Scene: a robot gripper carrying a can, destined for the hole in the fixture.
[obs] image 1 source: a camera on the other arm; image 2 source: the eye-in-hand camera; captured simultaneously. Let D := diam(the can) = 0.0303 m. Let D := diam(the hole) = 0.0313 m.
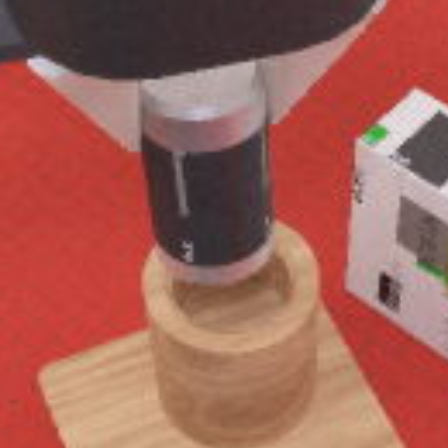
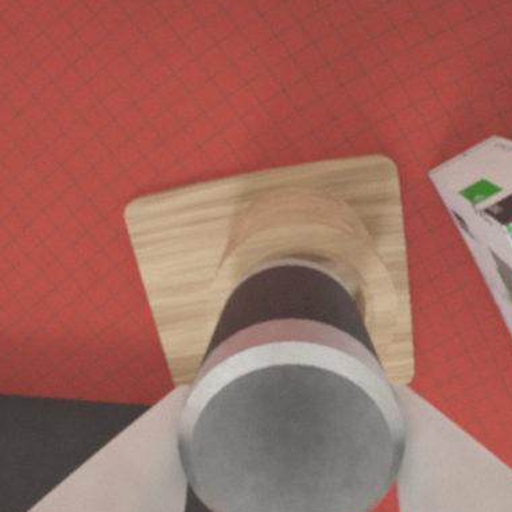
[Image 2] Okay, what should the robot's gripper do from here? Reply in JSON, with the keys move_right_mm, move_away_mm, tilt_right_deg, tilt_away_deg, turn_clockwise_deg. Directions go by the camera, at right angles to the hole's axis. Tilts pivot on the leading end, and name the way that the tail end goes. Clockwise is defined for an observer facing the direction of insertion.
{"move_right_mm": 2.9, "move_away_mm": 3.2, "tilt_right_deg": 0, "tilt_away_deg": 7, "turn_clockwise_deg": 0}
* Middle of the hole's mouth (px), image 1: [231, 279]
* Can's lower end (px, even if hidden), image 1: [215, 247]
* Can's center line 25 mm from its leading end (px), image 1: [208, 174]
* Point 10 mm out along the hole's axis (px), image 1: [229, 255]
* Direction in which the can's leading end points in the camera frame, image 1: [0.04, 0.65, 0.76]
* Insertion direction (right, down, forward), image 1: [0.00, 0.55, 0.83]
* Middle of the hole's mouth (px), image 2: [302, 316]
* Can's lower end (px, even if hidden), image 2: [290, 323]
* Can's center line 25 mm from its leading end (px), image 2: [290, 365]
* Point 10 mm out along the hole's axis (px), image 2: [304, 334]
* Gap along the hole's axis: 10.9 mm
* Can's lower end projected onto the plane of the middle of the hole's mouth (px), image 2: [290, 305]
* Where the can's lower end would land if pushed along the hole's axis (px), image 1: [217, 272]
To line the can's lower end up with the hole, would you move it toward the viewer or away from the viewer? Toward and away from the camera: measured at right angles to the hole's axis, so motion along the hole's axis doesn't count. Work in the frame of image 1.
Toward
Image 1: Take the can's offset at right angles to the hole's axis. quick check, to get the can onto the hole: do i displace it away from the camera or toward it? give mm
toward the camera, 2.4 mm
